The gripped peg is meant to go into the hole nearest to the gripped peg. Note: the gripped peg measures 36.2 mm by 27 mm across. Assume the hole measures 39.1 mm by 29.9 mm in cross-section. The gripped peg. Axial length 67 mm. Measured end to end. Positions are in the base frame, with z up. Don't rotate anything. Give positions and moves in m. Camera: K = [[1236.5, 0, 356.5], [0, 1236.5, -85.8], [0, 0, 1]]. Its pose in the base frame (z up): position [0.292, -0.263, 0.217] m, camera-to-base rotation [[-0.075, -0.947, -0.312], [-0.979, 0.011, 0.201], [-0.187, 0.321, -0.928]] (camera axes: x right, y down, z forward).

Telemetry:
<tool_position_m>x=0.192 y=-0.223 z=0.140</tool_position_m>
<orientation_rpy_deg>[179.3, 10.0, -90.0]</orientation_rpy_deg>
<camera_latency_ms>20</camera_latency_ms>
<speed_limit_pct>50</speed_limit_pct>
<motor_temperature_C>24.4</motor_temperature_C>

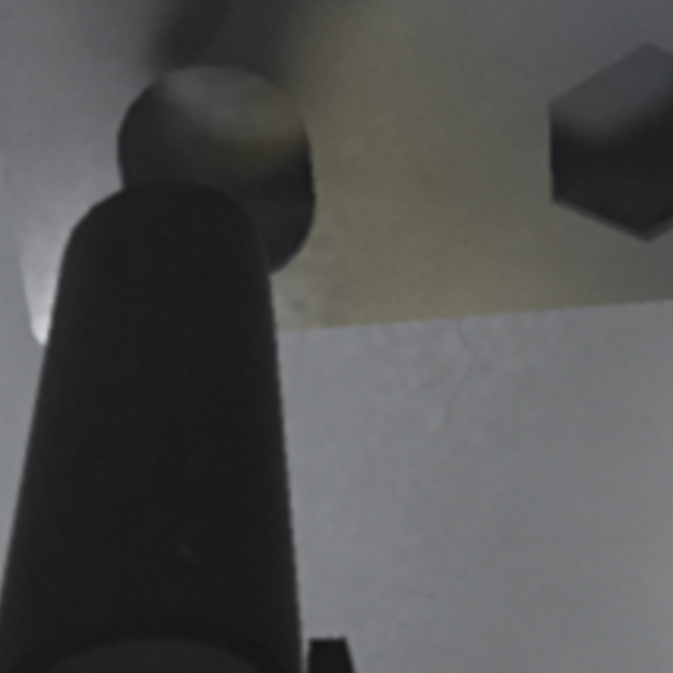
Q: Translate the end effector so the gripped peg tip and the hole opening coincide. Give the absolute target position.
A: x=0.192 y=-0.221 z=0.112
